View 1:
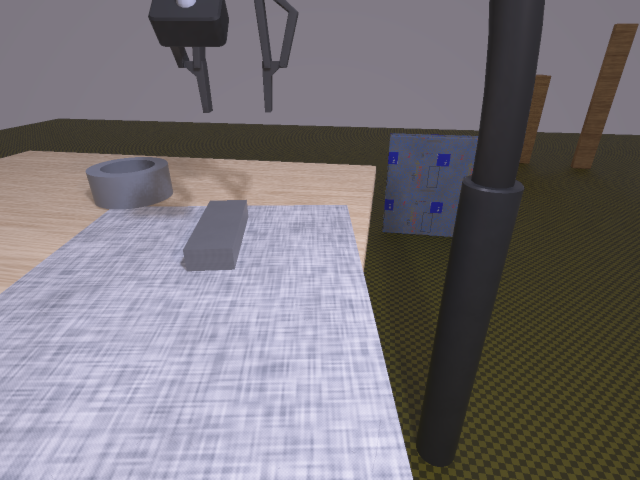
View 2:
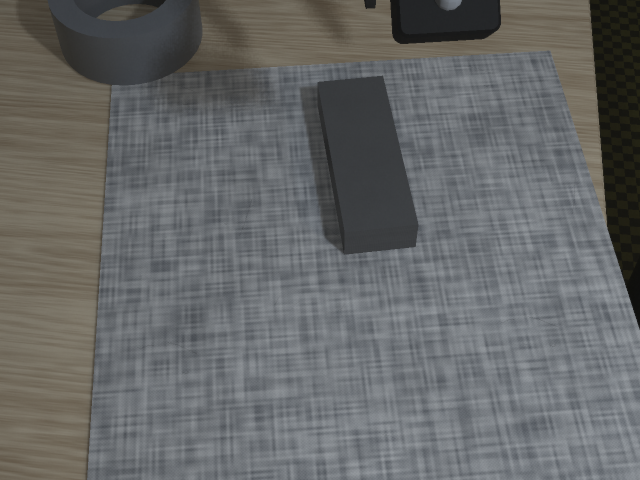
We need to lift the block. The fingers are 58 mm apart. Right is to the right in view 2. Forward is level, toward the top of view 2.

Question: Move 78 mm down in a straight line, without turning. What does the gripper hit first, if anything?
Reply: Nothing
